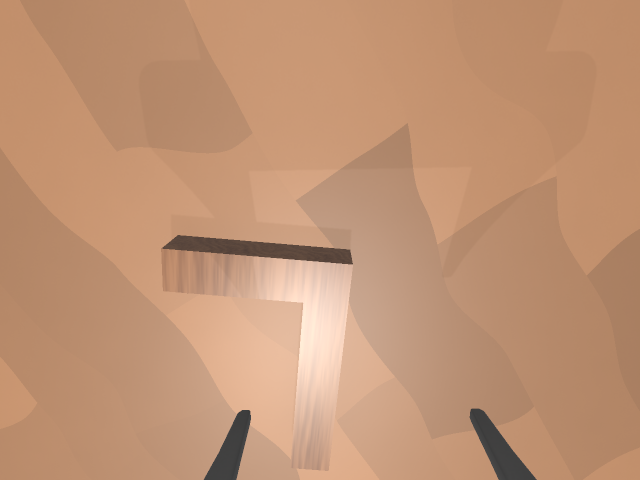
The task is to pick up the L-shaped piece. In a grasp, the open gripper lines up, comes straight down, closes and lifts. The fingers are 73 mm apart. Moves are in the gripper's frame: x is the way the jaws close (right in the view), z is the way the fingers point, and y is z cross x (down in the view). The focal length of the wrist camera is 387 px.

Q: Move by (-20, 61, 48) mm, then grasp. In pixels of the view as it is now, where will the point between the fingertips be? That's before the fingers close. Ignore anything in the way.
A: (309, 442)

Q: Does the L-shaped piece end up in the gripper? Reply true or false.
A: true

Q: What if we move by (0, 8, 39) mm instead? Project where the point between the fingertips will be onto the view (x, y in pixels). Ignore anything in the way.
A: (351, 363)

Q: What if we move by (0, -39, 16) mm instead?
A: (357, 286)

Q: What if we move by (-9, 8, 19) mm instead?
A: (332, 395)

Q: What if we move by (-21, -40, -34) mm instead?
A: (279, 379)

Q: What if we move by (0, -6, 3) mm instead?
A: (359, 392)
